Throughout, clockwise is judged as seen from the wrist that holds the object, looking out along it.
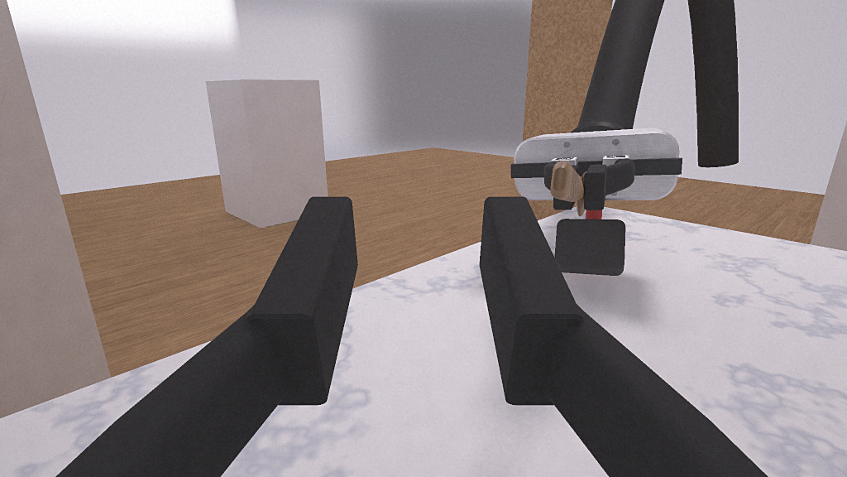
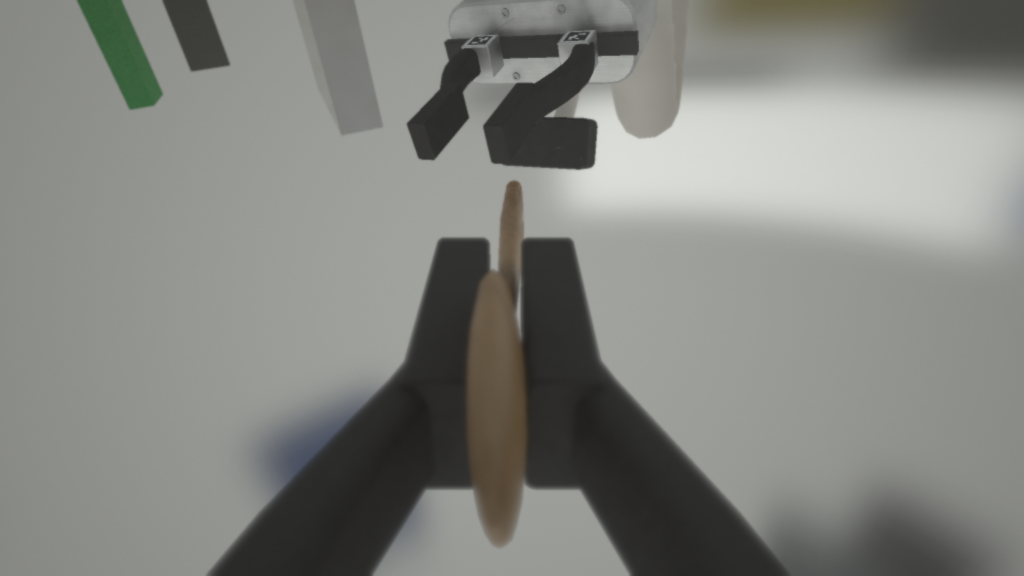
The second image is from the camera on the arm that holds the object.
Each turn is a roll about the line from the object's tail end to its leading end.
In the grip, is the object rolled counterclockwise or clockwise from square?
Counterclockwise
